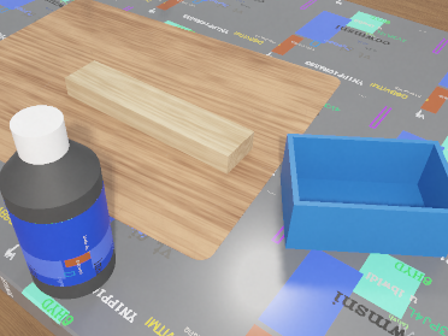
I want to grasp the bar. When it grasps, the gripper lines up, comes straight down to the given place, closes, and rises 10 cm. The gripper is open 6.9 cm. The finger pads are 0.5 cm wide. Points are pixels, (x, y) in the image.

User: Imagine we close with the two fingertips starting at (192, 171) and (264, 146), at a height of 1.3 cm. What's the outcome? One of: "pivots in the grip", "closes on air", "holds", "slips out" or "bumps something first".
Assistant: slips out
